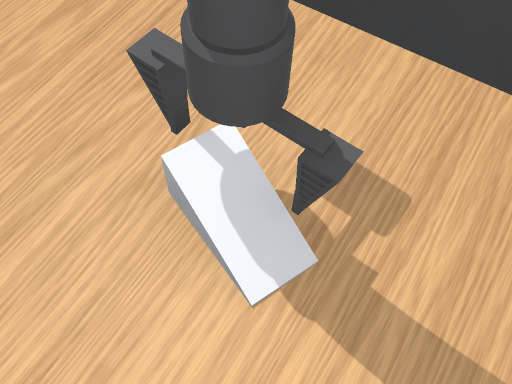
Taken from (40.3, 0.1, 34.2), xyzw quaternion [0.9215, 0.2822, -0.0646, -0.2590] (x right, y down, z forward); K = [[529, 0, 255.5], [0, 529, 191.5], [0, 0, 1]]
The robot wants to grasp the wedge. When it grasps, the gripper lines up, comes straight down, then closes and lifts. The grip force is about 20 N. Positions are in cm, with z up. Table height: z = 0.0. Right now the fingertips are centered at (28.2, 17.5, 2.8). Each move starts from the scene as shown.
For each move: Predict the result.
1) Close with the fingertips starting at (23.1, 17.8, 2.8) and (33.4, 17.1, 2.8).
It slips out of the fingers as they lift.
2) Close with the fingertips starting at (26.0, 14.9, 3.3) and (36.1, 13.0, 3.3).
A finger hits the wedge on the way in.
